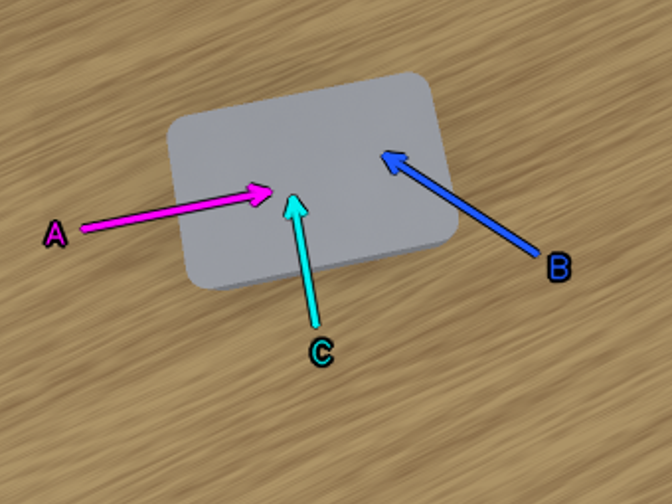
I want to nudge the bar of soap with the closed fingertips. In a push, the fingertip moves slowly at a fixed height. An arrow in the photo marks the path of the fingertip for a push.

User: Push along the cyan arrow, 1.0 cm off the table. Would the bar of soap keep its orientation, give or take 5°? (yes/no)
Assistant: no
